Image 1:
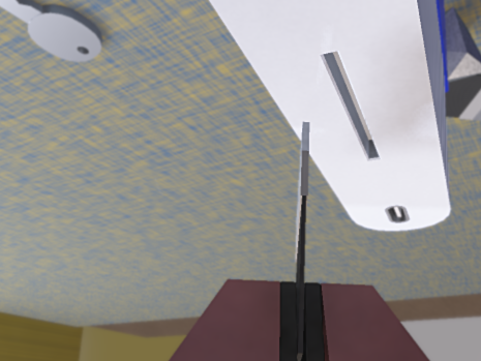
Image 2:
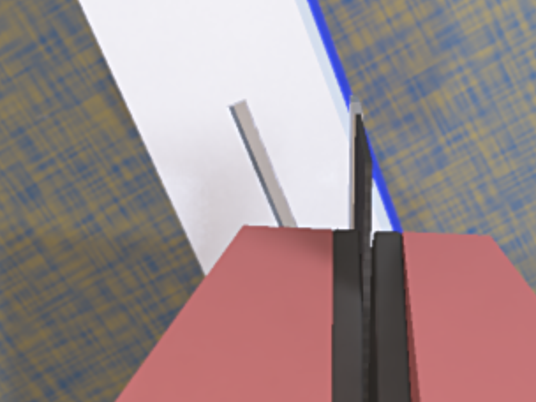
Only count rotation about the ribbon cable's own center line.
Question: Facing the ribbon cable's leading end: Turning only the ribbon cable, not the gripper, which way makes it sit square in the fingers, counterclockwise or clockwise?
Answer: counterclockwise

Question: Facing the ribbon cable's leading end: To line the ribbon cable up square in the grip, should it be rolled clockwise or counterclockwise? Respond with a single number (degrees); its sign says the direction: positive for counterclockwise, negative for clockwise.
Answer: 2

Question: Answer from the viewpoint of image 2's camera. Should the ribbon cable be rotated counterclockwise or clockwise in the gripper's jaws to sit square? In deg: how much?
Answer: 2 degrees clockwise
